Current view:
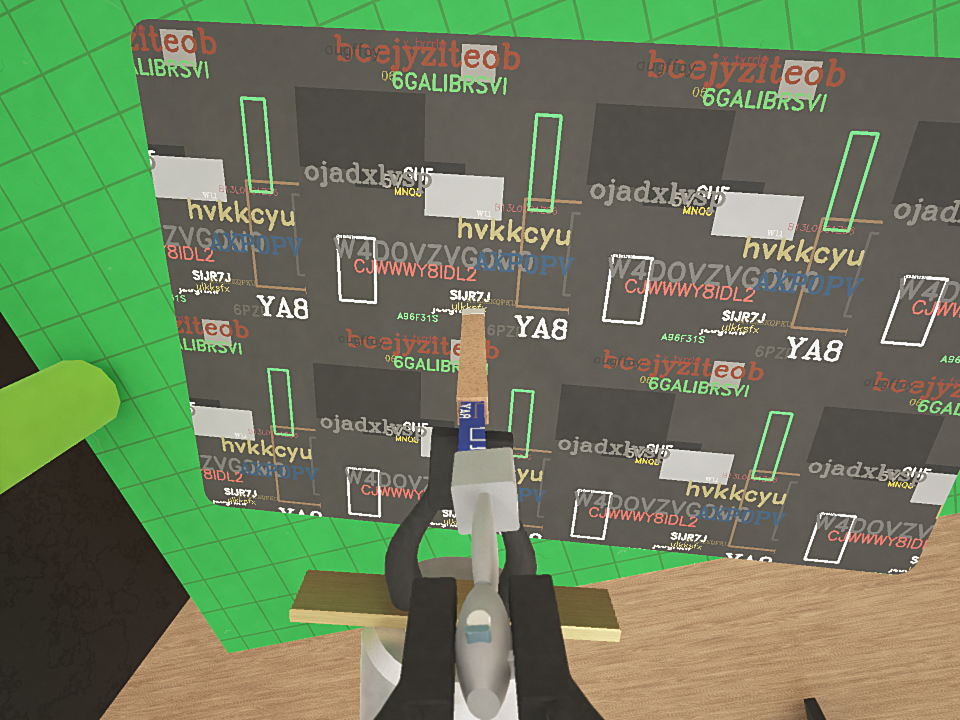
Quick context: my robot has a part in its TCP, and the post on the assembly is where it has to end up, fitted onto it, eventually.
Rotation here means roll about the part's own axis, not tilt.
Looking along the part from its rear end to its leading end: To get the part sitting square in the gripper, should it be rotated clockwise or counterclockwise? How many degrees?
clockwise, 5°
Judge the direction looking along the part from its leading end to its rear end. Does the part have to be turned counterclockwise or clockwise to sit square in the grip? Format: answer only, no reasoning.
counterclockwise
